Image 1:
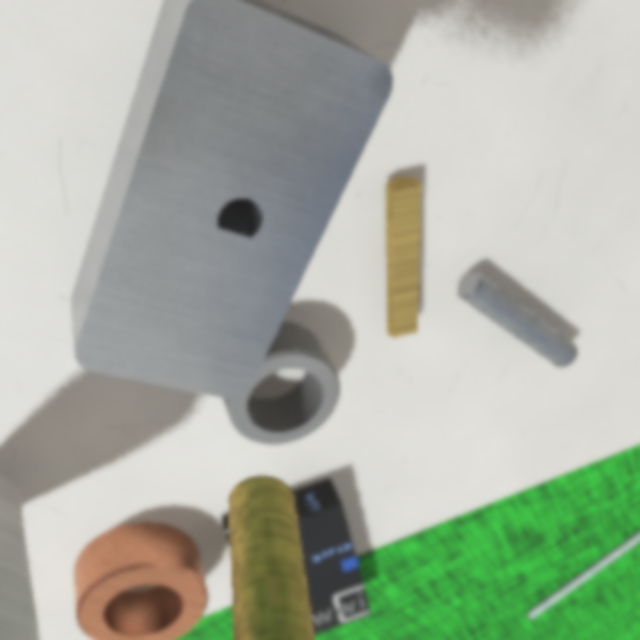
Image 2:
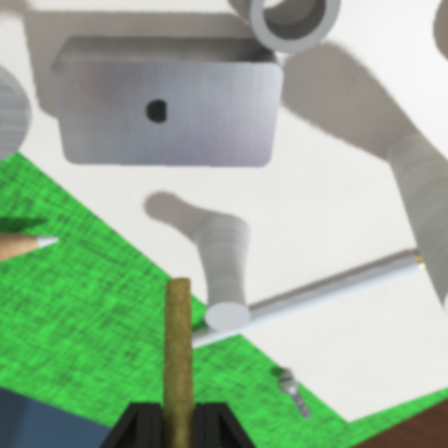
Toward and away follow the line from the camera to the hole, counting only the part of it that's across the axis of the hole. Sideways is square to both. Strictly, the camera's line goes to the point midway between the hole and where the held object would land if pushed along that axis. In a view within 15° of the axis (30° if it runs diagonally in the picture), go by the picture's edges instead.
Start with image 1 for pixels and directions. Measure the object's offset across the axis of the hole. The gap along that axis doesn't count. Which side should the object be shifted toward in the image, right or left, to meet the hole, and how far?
Right, 13 mm
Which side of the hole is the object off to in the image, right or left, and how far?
Left, 13 mm
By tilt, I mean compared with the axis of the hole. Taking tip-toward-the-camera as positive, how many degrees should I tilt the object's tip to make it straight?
5.9 degrees
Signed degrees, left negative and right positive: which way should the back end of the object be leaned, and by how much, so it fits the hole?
+8.5°
